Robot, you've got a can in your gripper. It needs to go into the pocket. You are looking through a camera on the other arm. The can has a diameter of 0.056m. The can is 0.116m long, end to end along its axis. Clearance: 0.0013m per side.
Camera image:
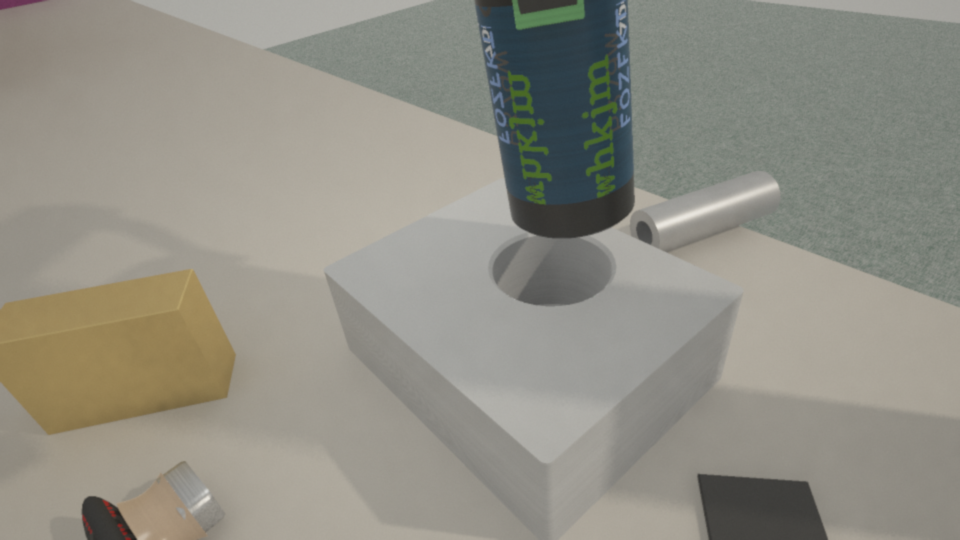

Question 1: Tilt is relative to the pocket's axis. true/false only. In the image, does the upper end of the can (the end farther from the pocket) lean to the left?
true
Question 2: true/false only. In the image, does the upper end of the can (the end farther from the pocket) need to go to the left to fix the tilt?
false
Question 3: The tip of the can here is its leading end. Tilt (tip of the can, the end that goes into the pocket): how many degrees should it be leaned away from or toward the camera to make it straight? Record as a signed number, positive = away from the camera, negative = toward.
4°
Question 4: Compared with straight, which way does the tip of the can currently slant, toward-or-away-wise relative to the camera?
Toward the camera
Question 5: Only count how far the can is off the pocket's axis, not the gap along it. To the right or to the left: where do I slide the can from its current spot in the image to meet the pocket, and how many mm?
To the left, 9.6 mm
